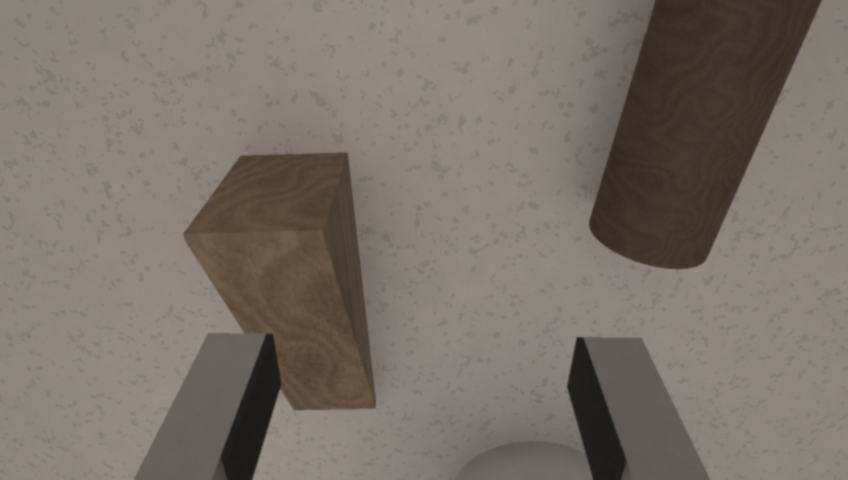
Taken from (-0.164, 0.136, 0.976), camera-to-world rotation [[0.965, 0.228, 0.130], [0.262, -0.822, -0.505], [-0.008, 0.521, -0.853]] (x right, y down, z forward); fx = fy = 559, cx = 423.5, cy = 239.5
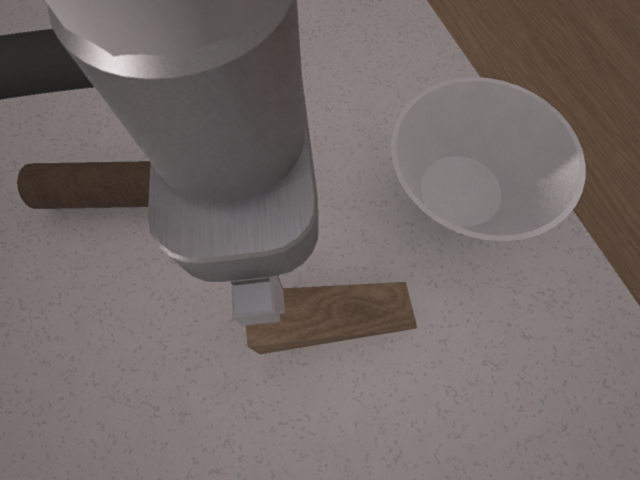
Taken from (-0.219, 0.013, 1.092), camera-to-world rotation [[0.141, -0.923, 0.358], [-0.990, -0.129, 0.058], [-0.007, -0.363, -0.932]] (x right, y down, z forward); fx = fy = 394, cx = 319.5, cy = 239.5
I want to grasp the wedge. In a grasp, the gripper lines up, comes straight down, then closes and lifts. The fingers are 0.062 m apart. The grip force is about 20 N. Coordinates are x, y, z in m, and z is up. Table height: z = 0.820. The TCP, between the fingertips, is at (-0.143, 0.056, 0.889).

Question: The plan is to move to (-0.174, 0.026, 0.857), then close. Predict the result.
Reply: The fingers miss it, and close on air.

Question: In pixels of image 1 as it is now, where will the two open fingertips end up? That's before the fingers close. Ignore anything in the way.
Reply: (176, 333) and (398, 336)

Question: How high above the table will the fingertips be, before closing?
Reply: 0.037 m

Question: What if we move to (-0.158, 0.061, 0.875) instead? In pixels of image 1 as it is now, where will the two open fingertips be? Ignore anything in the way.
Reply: (225, 282) and (502, 285)

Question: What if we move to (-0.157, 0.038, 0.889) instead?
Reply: (204, 401) and (481, 404)

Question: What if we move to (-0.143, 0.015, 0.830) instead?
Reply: (302, 322) and (485, 324)

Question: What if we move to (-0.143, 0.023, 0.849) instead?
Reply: (293, 345) and (499, 347)

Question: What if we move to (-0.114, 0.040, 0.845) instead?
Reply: (402, 312) and (609, 314)

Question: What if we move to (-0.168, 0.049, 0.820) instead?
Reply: (244, 206) and (440, 208)
